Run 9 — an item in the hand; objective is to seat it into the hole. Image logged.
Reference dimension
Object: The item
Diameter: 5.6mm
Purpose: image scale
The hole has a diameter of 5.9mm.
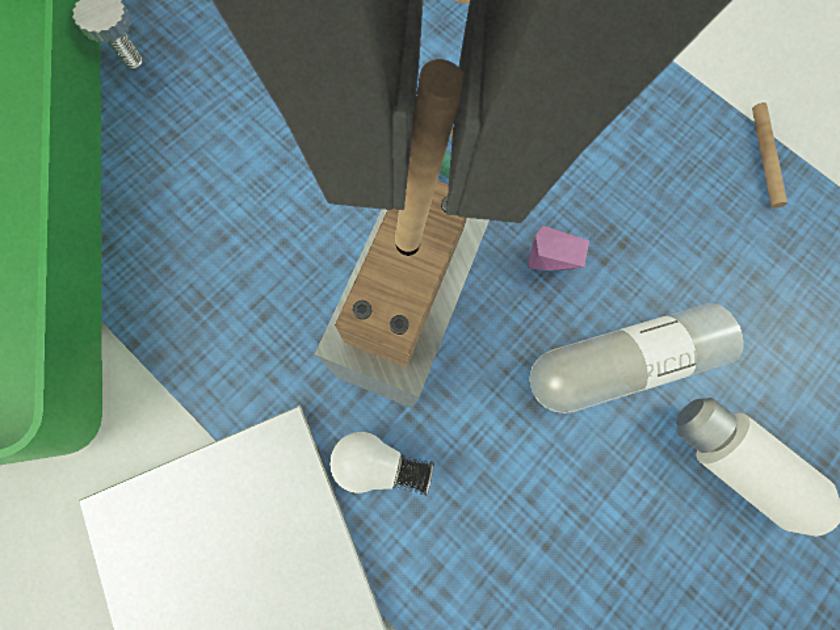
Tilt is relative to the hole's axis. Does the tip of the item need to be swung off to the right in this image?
Yes.
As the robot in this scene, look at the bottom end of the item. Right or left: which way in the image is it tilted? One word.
left
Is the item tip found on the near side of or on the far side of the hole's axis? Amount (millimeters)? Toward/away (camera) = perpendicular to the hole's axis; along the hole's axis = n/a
near side, 3.0 mm
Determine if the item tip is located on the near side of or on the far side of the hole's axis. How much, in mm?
near side, 3.0 mm
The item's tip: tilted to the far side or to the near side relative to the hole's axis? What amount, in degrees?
near side, 1°
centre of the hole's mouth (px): [408, 244]
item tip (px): [407, 239]
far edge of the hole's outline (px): [408, 232]
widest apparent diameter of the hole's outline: 25 px
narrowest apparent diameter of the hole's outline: 23 px
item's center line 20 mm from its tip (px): [417, 193]
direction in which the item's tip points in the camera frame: [-0.11, 0.26, 0.96]
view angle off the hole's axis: 22°
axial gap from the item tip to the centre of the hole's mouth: 9.9 mm
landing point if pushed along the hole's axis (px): [406, 255]
